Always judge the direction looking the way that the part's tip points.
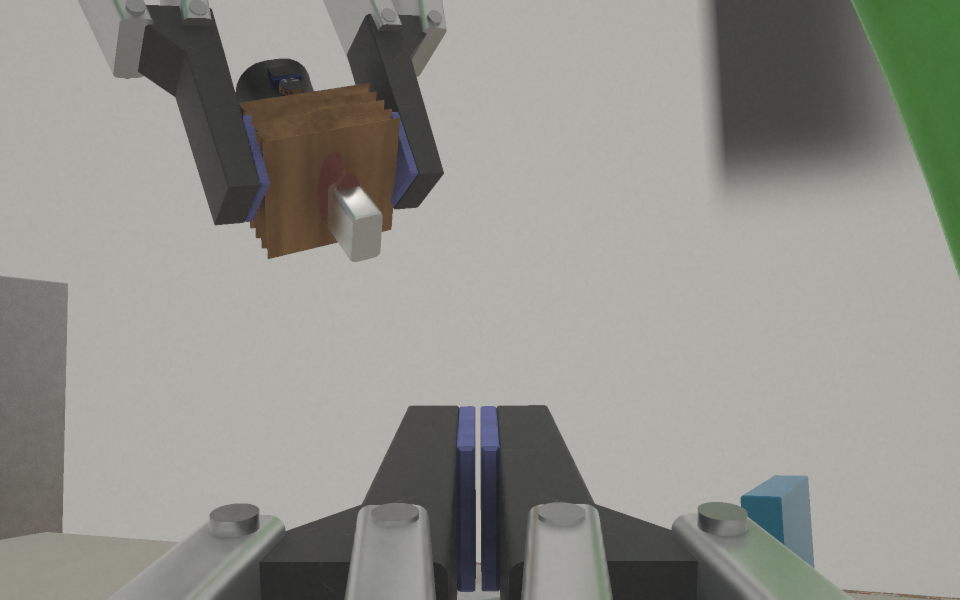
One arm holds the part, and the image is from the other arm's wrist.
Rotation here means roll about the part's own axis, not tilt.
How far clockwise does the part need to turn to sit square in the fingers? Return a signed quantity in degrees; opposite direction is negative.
-7.6
